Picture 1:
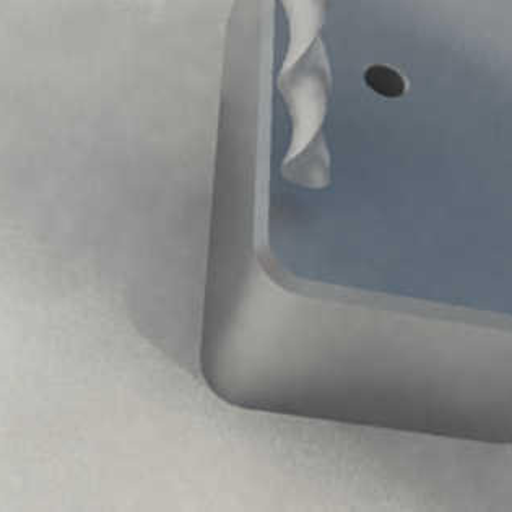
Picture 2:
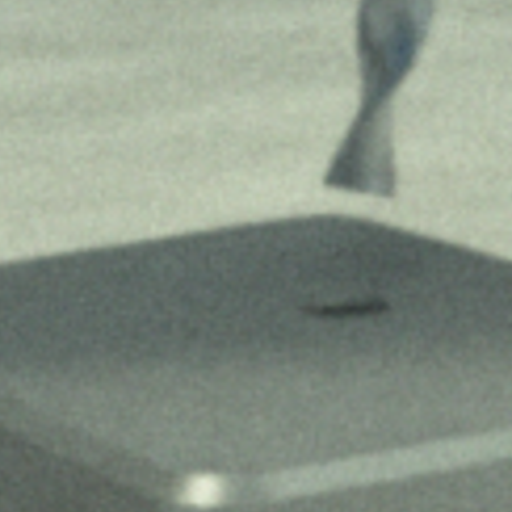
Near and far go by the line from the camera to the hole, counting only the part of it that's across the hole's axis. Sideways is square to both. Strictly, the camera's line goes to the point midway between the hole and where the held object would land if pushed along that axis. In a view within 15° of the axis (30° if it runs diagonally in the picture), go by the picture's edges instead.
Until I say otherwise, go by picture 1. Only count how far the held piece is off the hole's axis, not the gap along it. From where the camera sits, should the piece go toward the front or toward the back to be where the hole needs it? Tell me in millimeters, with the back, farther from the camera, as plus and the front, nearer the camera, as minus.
+37.1 mm
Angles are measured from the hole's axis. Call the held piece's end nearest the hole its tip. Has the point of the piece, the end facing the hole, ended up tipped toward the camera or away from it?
Away from it
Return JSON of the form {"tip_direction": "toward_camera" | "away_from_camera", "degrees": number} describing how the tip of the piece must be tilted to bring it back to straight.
{"tip_direction": "toward_camera", "degrees": 7}
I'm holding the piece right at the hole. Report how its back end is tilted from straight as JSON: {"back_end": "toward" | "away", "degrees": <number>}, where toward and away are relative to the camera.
{"back_end": "toward", "degrees": 7}
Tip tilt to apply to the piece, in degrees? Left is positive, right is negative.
+16°
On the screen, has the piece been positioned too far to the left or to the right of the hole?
It has been positioned too far to the left.
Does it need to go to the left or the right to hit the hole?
right
